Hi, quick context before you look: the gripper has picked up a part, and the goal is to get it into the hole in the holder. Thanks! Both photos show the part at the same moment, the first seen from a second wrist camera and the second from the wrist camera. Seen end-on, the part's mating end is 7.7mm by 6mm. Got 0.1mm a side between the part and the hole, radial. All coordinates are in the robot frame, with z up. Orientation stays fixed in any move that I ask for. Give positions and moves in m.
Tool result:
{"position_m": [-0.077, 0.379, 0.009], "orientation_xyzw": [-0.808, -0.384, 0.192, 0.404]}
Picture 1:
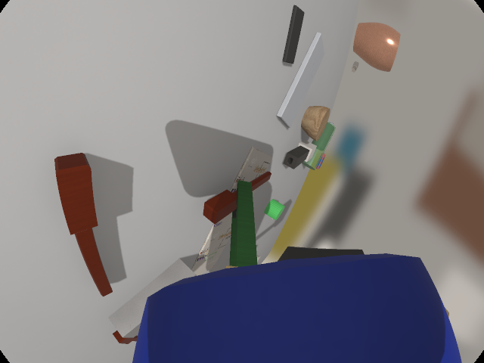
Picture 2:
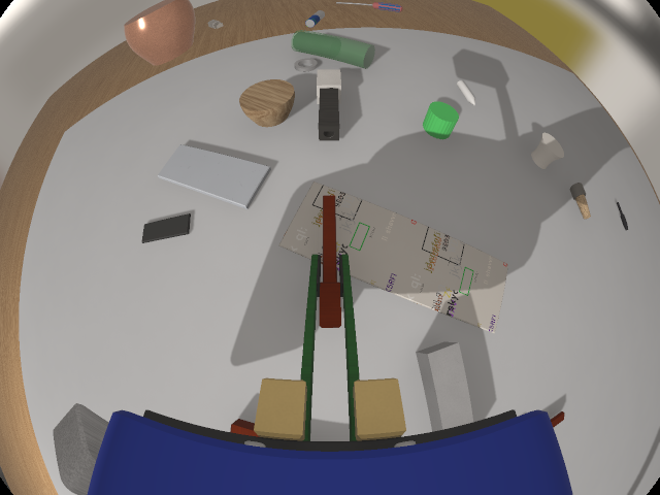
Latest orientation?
[-0.808, -0.384, 0.192, 0.404]
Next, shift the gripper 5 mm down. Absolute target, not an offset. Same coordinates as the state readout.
[-0.077, 0.379, 0.004]
